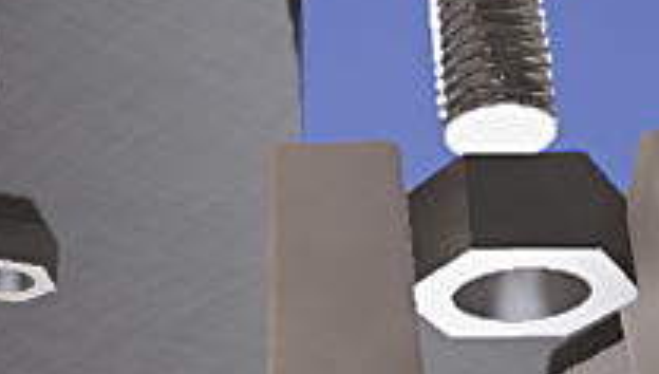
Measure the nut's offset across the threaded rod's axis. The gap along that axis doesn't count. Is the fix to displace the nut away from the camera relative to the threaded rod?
Yes
